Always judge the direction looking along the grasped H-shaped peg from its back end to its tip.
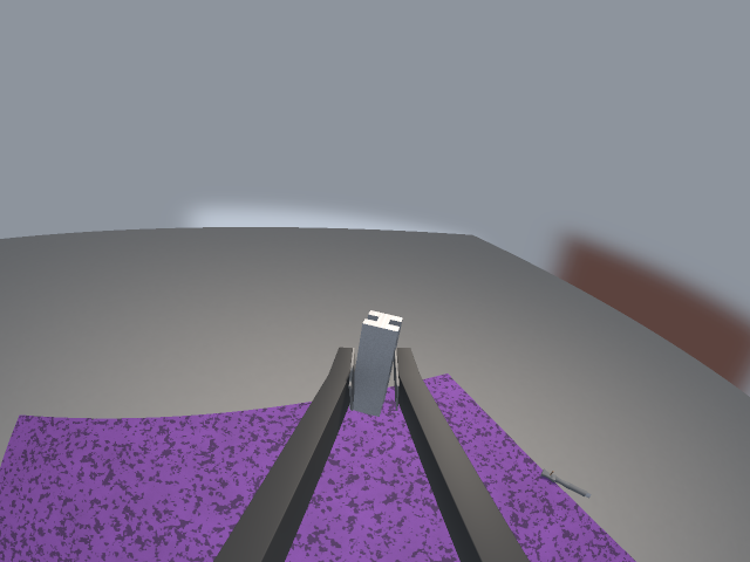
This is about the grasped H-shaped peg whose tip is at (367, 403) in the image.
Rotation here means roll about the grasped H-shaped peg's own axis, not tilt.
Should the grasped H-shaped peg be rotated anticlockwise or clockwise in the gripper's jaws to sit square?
anticlockwise
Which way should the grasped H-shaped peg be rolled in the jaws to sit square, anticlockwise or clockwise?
anticlockwise
